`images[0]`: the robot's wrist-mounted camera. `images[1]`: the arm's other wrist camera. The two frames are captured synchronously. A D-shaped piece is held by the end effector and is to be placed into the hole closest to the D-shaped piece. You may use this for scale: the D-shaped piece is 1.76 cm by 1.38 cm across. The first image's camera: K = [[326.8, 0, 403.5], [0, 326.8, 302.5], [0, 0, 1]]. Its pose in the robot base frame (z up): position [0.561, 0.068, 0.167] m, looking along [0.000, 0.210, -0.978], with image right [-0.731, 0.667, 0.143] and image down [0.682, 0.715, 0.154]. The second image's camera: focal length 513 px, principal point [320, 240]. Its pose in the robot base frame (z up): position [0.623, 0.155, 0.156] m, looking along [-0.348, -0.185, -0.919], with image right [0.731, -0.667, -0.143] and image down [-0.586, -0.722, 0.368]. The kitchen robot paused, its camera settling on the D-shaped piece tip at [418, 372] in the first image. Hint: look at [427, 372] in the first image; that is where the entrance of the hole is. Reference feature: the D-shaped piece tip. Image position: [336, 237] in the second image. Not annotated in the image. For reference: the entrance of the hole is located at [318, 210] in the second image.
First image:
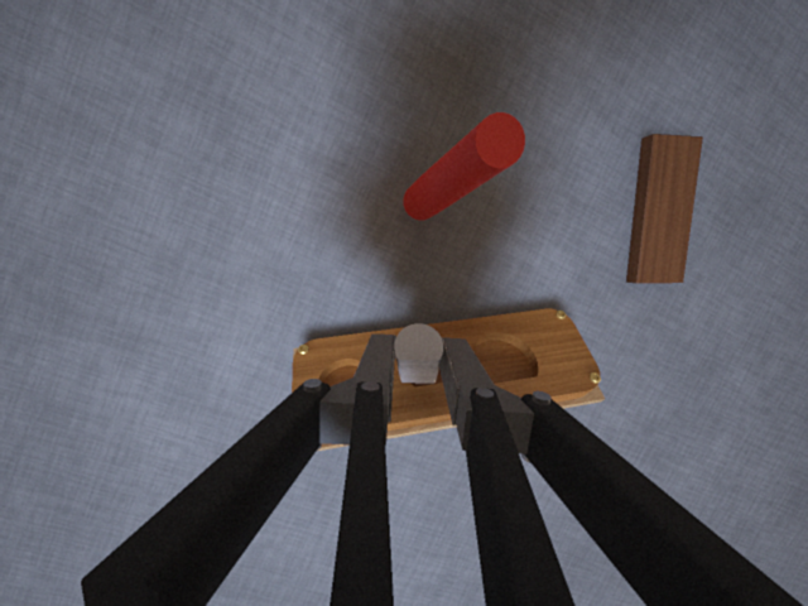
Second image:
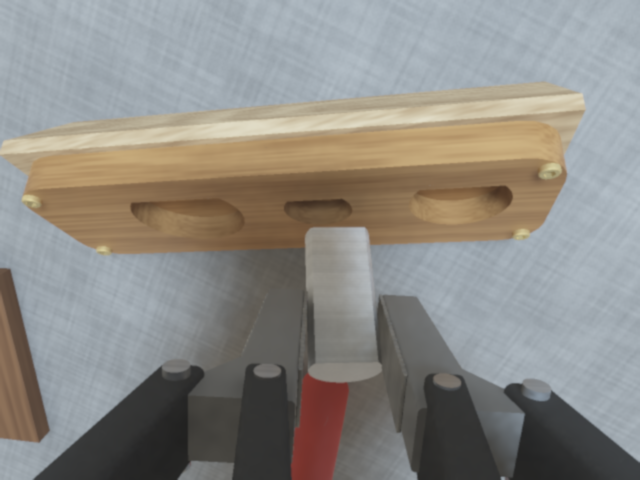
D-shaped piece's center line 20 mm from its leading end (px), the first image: [418, 360]
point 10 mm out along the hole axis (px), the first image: [429, 364]
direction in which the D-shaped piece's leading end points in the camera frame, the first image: [0.03, 0.43, 0.90]
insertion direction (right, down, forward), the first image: [-0.03, 0.59, 0.81]
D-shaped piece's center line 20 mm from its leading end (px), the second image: [341, 303]
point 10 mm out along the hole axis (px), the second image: [316, 241]
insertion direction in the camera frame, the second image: [0.03, -0.92, 0.40]
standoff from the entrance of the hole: 11 mm
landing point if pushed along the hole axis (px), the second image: [337, 203]
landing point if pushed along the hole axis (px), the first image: [416, 381]
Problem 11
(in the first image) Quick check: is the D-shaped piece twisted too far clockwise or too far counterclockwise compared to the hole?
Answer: clockwise
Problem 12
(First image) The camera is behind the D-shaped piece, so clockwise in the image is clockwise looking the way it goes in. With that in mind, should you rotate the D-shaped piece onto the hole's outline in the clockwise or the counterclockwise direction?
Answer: Rotate it in the counterclockwise direction.
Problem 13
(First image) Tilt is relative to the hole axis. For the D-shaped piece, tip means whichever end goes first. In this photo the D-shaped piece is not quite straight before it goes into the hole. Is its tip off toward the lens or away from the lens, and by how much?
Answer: Away from the lens, 10.7°
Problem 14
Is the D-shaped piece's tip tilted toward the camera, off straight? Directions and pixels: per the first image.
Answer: No.
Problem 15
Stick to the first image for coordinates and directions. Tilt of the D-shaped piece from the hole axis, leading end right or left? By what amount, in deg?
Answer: 1.6° right
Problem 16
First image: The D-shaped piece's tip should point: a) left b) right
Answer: a
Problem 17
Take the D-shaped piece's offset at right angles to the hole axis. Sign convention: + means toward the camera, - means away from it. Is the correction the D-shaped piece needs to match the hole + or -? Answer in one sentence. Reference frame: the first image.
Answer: The correction is -.
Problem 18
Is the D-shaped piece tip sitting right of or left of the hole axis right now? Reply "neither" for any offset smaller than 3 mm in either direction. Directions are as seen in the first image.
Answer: left
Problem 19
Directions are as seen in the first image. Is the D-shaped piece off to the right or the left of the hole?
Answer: It's off to the left.
